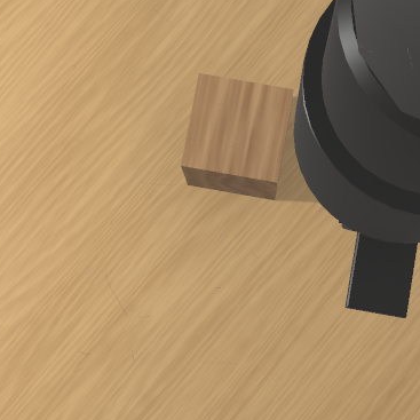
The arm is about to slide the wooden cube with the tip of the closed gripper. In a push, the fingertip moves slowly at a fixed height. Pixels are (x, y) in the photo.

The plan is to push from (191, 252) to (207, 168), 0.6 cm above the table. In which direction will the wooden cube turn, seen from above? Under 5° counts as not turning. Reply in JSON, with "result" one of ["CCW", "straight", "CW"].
{"result": "CW"}
